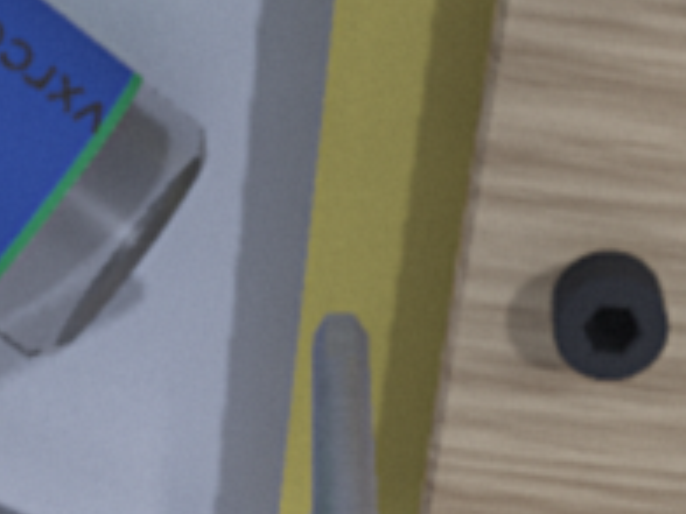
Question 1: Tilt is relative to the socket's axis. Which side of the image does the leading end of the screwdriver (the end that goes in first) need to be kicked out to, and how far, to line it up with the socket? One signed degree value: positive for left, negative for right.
-4°
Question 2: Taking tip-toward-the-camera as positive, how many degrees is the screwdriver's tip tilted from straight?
2 degrees
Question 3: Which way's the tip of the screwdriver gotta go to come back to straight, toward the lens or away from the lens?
Away
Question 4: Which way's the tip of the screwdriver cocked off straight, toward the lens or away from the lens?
Toward
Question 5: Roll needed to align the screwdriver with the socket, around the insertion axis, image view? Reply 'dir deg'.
cw 7
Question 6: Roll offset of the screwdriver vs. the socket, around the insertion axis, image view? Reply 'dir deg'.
ccw 7
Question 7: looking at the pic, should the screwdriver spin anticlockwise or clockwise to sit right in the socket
clockwise
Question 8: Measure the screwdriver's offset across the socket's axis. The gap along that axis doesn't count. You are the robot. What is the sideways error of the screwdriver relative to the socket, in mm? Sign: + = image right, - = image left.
-27.4 mm
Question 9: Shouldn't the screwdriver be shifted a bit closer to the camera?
No
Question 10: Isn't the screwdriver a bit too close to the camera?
Yes
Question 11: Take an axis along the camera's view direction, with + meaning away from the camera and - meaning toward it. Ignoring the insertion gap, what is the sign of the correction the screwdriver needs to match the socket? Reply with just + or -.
+
